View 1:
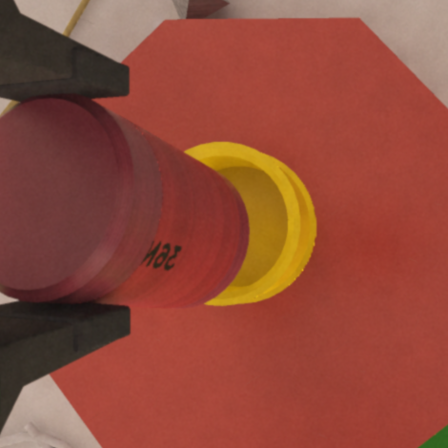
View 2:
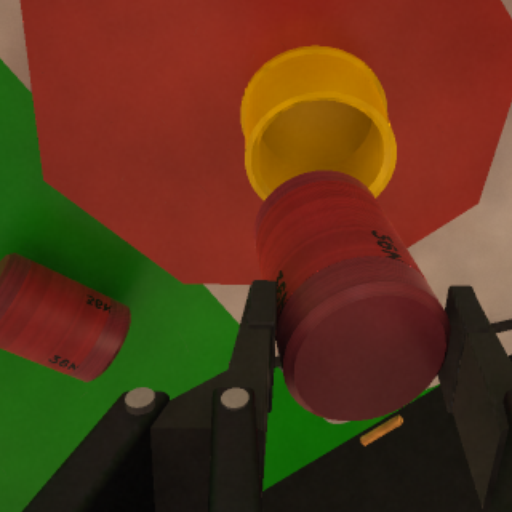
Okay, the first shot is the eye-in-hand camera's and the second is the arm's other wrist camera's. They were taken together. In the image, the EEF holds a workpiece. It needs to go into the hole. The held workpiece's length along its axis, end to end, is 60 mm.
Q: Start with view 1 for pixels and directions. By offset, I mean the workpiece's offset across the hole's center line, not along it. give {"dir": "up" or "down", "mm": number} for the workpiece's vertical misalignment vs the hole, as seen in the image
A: {"dir": "down", "mm": 4.6}
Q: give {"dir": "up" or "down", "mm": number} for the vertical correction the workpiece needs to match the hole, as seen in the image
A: {"dir": "up", "mm": 4.6}
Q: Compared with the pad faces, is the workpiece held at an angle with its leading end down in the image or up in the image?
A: Down
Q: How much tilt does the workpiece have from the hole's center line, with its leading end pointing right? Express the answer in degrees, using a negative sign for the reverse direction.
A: +8.9
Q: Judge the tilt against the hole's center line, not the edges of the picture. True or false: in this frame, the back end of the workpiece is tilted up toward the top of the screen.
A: True
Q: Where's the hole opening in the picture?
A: (218, 223)
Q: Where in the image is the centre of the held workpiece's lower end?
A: (184, 235)
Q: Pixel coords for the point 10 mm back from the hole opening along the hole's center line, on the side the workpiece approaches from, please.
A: (210, 222)
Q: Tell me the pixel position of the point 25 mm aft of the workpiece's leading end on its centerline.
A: (135, 221)
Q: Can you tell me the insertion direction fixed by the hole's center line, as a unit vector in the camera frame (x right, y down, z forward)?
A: [0.23, 0.05, 0.97]
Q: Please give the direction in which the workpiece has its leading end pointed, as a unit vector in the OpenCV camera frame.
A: [0.38, 0.16, 0.91]
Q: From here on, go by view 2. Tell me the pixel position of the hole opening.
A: (322, 160)
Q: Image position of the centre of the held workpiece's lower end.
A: (317, 225)
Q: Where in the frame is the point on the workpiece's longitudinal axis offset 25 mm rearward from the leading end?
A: (336, 272)
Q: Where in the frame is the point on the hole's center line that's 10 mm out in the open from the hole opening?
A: (324, 176)
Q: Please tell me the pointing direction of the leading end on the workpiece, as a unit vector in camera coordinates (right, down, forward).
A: [-0.27, -0.42, 0.87]
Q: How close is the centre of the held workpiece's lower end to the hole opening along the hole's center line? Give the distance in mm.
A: 36.1 mm
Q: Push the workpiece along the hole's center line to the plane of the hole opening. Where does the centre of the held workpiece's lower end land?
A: (308, 160)
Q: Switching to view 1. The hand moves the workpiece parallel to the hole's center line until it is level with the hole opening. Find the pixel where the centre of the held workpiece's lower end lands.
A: (218, 237)
